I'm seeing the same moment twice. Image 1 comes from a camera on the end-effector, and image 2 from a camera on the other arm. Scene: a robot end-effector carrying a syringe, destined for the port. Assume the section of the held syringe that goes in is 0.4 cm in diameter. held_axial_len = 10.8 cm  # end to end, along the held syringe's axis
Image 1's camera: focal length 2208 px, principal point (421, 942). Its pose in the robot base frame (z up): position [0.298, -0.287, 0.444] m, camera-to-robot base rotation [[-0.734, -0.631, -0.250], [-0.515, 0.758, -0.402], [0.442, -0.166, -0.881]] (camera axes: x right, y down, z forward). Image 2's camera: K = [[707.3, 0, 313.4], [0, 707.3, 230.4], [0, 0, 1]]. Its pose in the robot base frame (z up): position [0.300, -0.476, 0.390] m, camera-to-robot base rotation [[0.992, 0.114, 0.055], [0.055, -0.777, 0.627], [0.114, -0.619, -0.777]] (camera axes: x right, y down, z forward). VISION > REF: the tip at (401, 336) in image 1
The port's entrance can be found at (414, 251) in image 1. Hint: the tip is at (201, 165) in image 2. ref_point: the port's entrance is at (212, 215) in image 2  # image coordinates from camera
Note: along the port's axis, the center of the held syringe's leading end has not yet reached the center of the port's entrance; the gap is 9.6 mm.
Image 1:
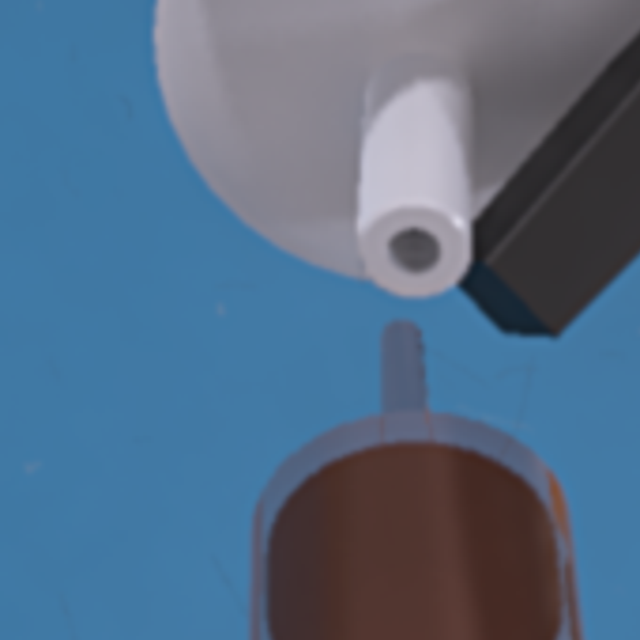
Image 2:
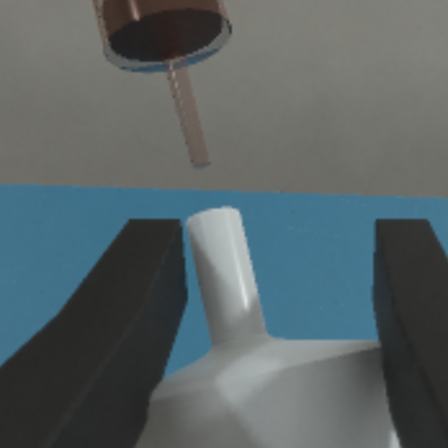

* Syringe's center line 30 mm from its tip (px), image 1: (414, 604)
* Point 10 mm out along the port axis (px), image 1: (411, 329)
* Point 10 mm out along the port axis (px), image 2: (200, 160)
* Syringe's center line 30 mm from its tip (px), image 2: (160, 10)
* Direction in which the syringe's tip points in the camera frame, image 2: [0.27, 0.95, -0.16]
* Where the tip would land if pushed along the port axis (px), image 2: (213, 217)
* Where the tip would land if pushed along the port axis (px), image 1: (404, 262)

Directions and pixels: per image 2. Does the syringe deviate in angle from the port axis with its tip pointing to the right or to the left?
Right

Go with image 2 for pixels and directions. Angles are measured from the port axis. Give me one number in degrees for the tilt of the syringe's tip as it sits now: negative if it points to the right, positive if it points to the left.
-2°

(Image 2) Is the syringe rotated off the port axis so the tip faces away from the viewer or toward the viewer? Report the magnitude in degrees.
Away, 2 deg

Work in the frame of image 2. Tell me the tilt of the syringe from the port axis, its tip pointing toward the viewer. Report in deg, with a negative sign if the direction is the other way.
-2

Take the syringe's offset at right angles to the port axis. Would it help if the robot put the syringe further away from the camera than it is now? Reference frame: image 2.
No

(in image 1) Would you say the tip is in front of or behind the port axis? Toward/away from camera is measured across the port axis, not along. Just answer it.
Behind

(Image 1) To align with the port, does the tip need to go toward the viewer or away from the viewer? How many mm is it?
Toward, 1 mm
